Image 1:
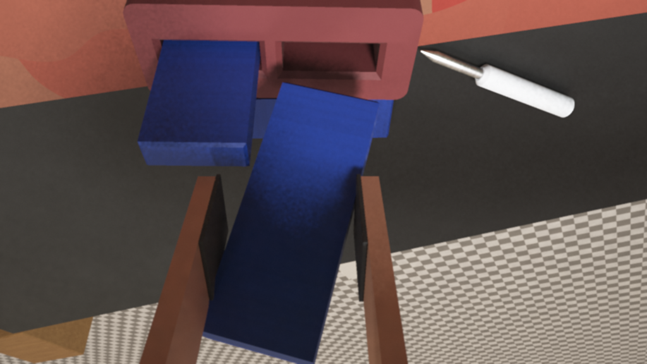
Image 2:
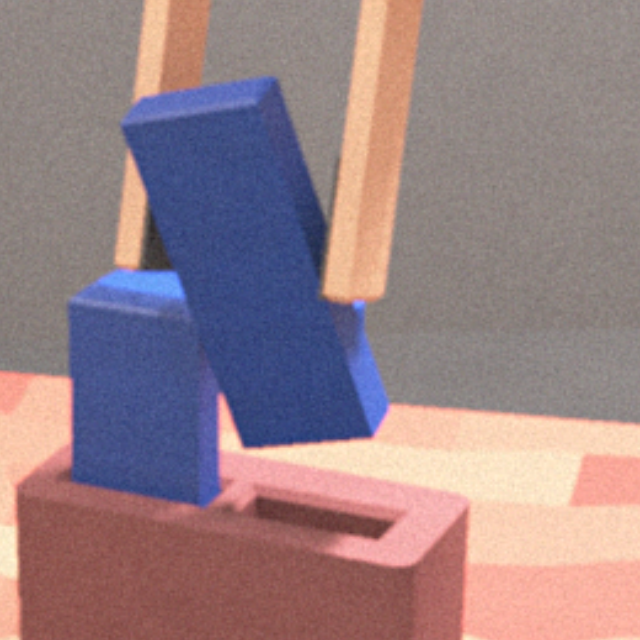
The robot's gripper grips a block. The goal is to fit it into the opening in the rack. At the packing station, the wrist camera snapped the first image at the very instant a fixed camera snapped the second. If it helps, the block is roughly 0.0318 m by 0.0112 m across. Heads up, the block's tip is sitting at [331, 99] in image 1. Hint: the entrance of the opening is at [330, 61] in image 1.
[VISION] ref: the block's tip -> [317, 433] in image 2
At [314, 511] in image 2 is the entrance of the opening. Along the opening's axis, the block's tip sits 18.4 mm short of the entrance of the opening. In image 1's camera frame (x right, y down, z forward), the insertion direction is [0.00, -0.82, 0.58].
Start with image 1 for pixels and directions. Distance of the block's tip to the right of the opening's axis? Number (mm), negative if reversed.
0.1

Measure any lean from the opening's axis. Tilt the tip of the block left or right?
Left

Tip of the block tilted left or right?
Right

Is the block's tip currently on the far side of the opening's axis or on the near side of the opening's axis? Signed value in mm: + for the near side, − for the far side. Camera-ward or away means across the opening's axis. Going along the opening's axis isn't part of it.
0.2

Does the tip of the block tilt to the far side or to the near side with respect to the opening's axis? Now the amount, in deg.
12.4° to the near side

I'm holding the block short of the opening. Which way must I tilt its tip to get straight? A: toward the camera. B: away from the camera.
B
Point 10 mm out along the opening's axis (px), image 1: [330, 81]
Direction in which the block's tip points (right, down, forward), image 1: [0.26, -0.89, 0.37]
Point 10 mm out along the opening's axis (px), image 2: [315, 469]
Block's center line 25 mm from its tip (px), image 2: [281, 334]
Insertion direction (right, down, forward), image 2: [0.02, 0.88, 0.47]
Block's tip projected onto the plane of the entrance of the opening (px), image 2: [315, 511]
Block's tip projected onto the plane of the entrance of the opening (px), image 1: [330, 60]

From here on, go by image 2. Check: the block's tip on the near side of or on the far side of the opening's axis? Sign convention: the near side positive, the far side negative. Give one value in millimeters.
-0.1
